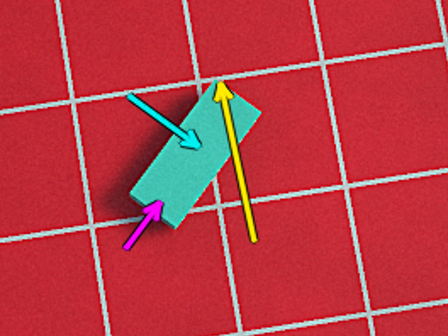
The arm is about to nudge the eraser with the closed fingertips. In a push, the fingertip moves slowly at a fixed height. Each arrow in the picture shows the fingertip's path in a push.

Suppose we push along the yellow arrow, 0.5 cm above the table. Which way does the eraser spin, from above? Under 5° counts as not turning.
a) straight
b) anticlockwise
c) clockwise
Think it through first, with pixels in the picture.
The push goes from (254, 240) to (220, 84).
In the picture, it goes mostly up.
The center of mass is at (194, 155).
The push's line passes right of the center of mass.
Pushing up, right of the center of mass, turns it counterclockwise.
Answer: b
